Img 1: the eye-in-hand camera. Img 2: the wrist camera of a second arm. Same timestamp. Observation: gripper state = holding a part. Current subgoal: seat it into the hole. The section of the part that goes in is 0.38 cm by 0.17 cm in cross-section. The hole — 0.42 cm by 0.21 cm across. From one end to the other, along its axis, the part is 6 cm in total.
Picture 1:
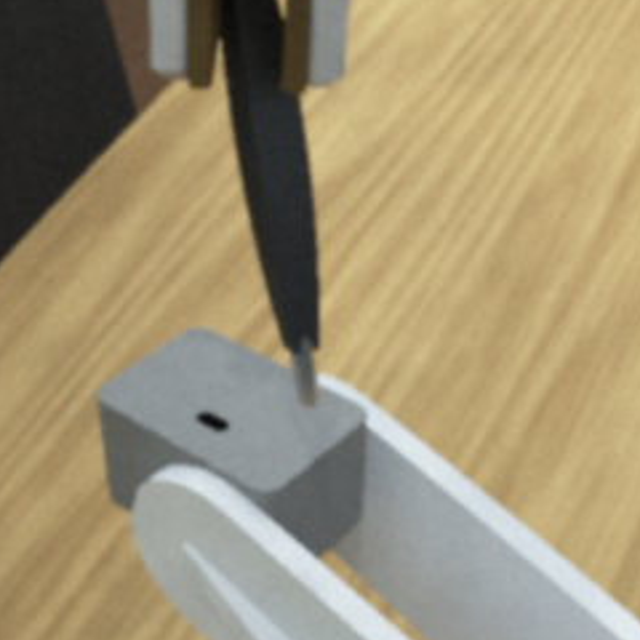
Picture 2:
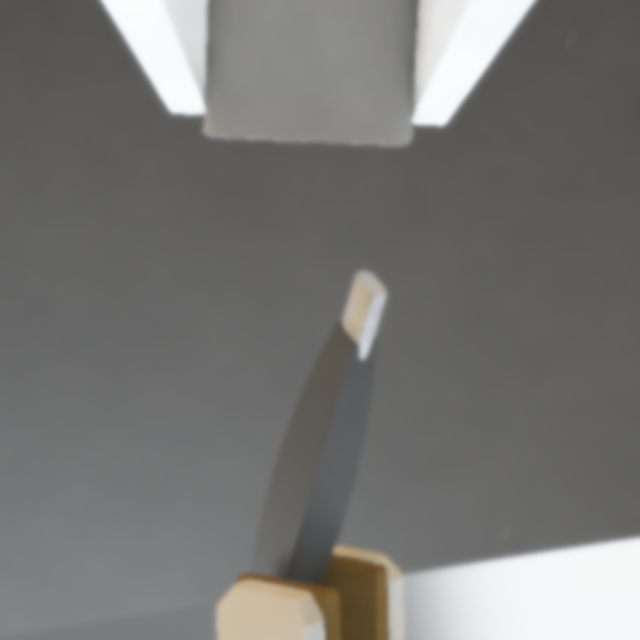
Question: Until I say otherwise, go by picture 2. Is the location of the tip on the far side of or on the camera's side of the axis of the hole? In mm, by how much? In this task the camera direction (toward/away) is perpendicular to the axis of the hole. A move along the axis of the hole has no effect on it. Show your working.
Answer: Picture 2: tip at (371, 283), hole at (348, 124)
Picture 1: tip at (309, 402), hole at (212, 421)
Let g be the gap along the axis, d the offset away from picture 2's camera, and s the offset to the right in picture 2
s ≈ 2.8 mm
In picture 2 it looks 13.8 mm out along the axis: 0.99 g - 0.13 d = 13.8
In picture 1 it looks 9.4 mm across the axis (right is positive): -0.74 d - 0.67 s = 9.4
Solving: g = 11.9 mm, d = -15.2 mm
So: 15.2 mm to the camera's side
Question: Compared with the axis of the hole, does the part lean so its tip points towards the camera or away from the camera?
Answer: Towards
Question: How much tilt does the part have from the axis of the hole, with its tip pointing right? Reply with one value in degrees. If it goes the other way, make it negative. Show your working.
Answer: Tip at (371, 283)
30 mm back along its center line: (297, 532)
If it were straight, that would be at (355, 602)
The difference has a component of 62.9 px left
At about 10.62 px/mm, that's 62.9 / 10.62 = 5.9 mm
Its back end leans asin(5.9 / 30) = 11° that way, so its tip points right
So: +11
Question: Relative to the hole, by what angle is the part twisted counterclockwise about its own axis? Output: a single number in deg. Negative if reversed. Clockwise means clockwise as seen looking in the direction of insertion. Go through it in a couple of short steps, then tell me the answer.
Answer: Across its tip, its midline runs from (363, 284) to (379, 282)
Matched to the hole, that would run from (361, 281) to (381, 285)
So it's rolled about 29° clockwise
So: -29
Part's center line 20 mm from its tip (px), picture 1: (279, 199)
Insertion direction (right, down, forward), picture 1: [0.06, 0.72, 0.69]
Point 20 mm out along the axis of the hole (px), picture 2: (339, 323)
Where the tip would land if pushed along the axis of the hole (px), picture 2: (378, 149)
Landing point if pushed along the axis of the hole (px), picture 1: (307, 492)
